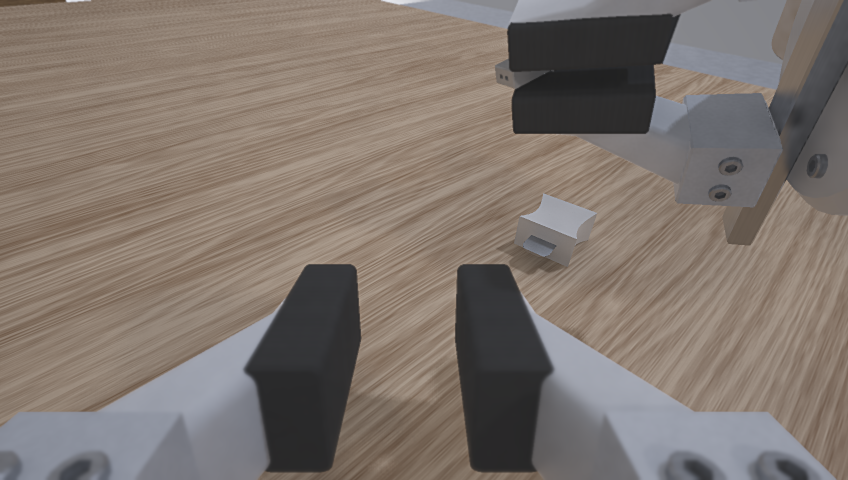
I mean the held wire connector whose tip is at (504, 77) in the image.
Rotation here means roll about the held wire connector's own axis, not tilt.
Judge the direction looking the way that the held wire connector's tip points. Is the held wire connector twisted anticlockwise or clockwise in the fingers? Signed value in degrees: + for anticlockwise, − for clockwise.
-4
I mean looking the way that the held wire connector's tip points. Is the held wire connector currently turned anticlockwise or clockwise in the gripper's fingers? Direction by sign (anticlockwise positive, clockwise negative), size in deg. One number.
-4
